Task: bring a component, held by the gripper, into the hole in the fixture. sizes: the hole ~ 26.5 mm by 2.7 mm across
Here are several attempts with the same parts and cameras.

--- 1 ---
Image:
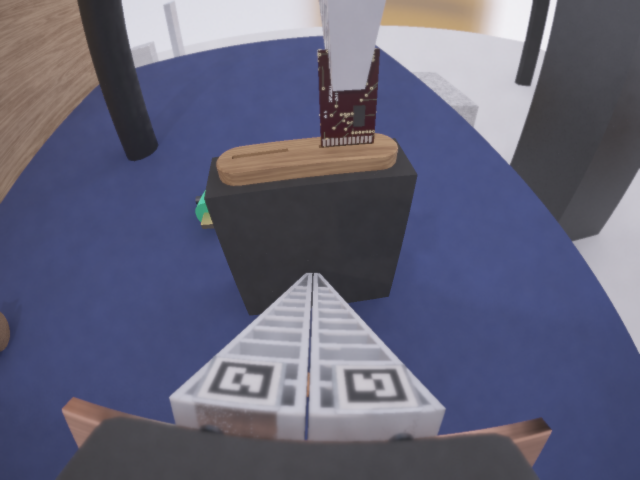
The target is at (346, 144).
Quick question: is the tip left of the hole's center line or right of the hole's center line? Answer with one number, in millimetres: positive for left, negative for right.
0
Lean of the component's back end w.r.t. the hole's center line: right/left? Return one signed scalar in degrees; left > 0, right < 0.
0
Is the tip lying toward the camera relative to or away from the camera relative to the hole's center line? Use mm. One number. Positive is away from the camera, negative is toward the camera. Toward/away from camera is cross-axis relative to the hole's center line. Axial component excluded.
0
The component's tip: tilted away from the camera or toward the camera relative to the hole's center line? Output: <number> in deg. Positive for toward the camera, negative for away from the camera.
0
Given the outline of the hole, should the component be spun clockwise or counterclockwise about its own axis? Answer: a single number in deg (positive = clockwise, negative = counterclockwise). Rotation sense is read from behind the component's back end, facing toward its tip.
0
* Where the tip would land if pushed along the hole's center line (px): (347, 144)

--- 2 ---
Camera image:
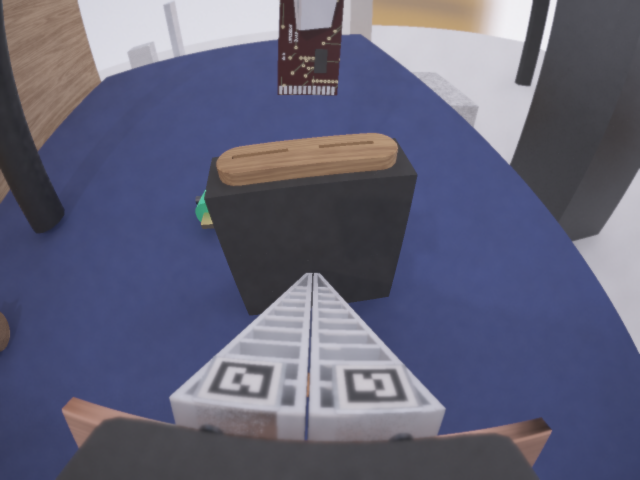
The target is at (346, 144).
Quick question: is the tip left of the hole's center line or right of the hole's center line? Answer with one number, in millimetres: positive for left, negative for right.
17
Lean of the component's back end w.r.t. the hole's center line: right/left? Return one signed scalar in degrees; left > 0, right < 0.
-5
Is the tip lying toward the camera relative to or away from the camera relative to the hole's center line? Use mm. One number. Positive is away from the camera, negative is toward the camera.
-1
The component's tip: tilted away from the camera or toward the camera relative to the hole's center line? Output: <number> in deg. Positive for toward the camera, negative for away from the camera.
10
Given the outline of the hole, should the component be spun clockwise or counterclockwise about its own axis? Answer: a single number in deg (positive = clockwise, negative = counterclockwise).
-1
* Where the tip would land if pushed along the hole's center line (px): (310, 146)

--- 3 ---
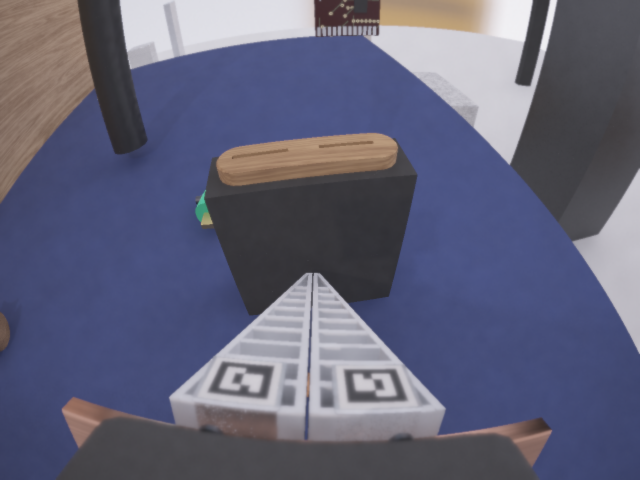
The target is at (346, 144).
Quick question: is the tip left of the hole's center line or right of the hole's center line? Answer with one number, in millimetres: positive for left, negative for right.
0
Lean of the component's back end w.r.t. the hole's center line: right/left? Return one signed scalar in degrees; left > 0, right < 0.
0
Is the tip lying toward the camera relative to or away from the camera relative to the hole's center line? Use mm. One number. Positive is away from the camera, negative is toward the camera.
0
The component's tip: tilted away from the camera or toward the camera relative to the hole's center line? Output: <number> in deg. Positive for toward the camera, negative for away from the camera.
0
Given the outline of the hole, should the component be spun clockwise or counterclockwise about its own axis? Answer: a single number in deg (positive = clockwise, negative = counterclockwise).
0
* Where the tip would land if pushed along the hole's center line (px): (345, 144)

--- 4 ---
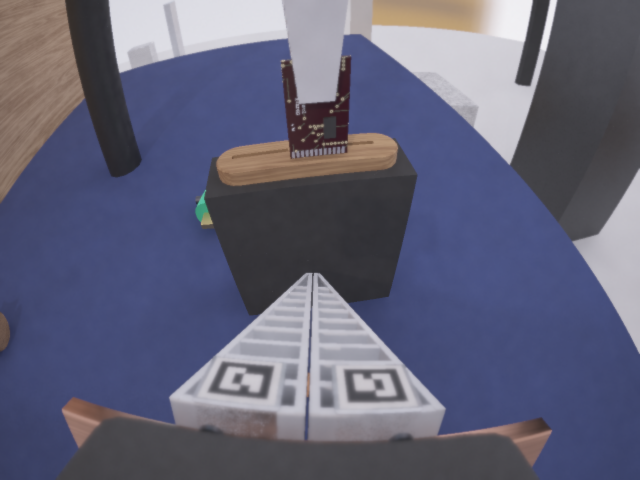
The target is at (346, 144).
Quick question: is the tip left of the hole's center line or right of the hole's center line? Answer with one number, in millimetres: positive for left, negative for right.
13
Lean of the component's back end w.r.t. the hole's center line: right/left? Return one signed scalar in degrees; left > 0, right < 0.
-1
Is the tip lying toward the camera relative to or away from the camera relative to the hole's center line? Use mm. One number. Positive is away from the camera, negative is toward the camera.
-11
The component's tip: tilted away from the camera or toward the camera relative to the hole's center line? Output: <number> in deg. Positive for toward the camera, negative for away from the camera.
-6
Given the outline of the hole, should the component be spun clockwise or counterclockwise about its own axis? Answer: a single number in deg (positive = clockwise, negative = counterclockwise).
0
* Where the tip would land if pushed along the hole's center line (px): (318, 156)

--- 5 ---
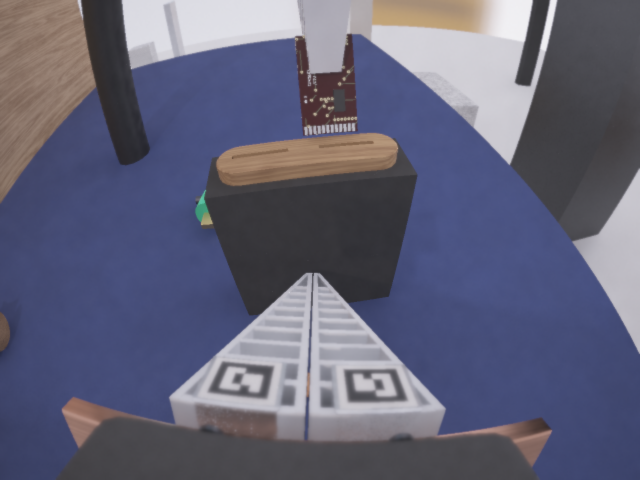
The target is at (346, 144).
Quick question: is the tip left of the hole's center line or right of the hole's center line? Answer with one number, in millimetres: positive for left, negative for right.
7
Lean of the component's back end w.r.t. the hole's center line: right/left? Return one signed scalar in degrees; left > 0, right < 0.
4
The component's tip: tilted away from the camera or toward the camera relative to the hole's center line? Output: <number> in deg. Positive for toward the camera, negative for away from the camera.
21
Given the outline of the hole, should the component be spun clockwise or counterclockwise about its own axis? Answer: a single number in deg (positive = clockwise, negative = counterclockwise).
1
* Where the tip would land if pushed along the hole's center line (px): (330, 144)

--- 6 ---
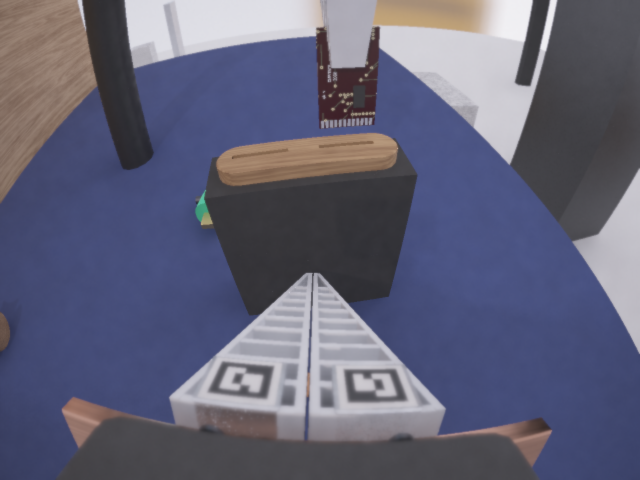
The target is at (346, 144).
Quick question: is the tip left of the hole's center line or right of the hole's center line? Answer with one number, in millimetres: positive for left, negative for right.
0
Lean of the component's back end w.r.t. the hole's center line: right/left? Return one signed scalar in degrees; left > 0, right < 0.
0
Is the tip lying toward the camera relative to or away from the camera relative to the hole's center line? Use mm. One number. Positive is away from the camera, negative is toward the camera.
0
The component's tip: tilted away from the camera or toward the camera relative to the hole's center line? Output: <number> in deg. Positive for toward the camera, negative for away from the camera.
0
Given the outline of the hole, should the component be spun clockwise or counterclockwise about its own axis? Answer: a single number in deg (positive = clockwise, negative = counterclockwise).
0
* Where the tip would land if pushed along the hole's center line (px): (346, 144)

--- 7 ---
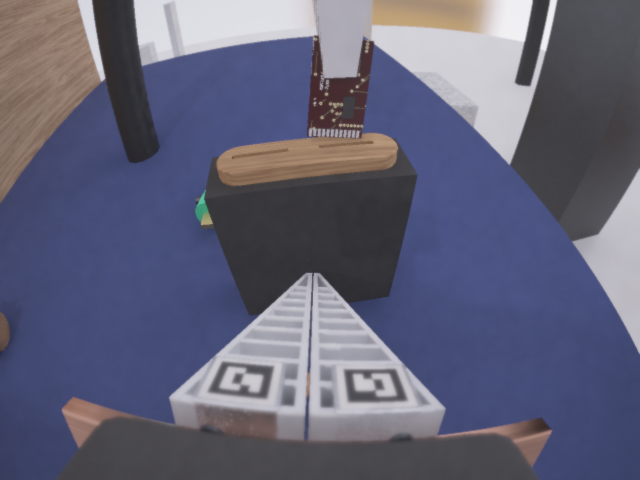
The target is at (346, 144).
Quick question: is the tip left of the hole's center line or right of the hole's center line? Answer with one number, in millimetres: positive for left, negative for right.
6
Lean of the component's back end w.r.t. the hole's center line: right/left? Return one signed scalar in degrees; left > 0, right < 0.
-5
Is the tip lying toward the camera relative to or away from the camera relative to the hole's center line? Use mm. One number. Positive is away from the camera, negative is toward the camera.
-1
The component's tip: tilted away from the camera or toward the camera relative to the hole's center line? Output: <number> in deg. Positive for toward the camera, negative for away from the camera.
10
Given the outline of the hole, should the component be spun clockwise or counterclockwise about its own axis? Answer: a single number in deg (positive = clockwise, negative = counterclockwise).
-2
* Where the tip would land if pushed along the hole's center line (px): (334, 144)

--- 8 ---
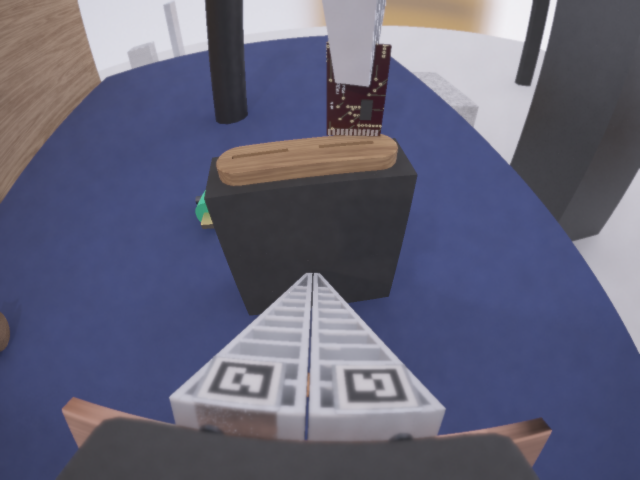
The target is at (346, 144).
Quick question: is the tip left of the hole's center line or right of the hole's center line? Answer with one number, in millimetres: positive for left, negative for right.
-3
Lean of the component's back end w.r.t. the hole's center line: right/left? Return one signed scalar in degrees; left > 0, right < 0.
-2
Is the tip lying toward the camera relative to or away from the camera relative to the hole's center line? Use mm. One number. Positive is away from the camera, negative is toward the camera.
2
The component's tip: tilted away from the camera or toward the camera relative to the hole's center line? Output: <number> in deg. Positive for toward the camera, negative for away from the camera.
-6
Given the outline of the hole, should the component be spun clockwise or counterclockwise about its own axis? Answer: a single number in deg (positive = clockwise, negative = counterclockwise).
-9
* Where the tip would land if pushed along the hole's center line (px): (353, 141)
